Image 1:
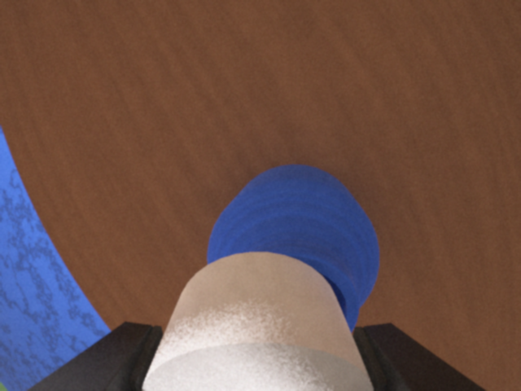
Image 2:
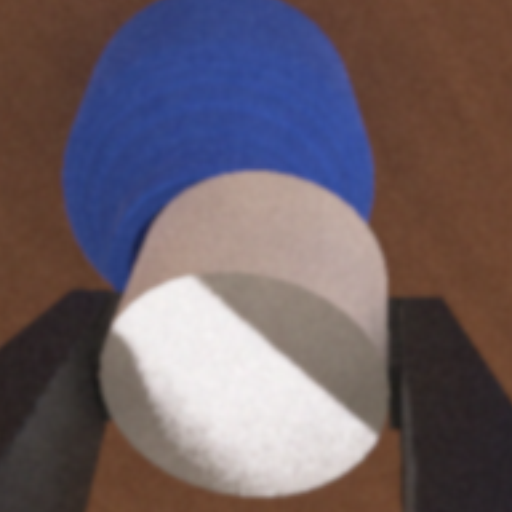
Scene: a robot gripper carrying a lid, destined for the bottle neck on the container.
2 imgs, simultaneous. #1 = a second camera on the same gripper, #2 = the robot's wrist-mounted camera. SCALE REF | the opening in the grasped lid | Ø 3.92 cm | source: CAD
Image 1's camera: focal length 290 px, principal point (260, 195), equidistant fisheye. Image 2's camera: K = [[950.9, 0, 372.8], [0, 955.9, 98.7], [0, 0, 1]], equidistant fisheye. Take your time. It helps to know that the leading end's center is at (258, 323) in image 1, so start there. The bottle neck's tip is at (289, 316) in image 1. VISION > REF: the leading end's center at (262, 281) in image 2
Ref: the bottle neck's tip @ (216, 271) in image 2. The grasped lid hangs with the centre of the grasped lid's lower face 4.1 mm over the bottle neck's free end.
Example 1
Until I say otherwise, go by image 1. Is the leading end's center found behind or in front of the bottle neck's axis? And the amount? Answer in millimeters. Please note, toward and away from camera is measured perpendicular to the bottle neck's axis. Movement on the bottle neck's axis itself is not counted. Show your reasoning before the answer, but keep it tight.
Image 1: leading end at (258, 323), bottle neck at (289, 316)
Image 2: leading end at (262, 281), bottle neck at (216, 271)
Let g be the gap along the axis, d the offset away from image 1's camera, and s the offset to the right in image 1
s ≈ -7.9 mm
In image 1 it looks 2.5 mm out along the axis: 0.6 g + 0.8 d + 0.07 s = 2.5
In image 2 it looks 1.5 mm out along the axis: 0.53 g - 0.85 d = 1.5
Solving: g = 4.1 mm, d = 0.8 mm
So: 0.8 mm behind

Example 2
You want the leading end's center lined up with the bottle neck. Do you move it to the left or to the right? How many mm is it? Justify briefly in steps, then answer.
Leading end at (258, 323), bottle neck at (289, 316)
Gap along the axis ≈ 4.1 mm
Pushed straight on, it lands at (260, 314)
Its miss has a component of 29.6 px to the left
Scale that way ≈ 3.74 px/mm
Offset = 29.6 / 3.74 = 7.9 mm
So: 7.9 mm right

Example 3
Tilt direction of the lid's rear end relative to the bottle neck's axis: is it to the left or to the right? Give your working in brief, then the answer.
Leading end at (258, 323)
20 mm back along its center line: (257, 382)
If it were straight, that would be at (244, 381)
The difference has a component of 13.2 px to the right
At about 4.97 px/mm, that's 13.2 / 4.97 = 2.7 mm
Its rear end leans asin(2.7 / 20) = 8° that way, so its leading end points to the left
So: right
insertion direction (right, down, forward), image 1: [0.13, -0.23, 0.97]
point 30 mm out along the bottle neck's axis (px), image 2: (215, 380)
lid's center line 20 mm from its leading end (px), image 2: (250, 352)
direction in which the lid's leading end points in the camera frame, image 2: [0.00, -0.37, 0.93]
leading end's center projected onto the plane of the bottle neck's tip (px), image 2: (262, 268)

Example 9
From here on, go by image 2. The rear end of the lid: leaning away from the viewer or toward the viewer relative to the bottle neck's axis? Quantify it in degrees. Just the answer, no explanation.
0°

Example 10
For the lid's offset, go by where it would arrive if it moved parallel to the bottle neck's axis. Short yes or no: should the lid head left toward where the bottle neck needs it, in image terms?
Yes

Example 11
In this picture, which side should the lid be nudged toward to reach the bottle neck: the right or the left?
It should be nudged toward the left.
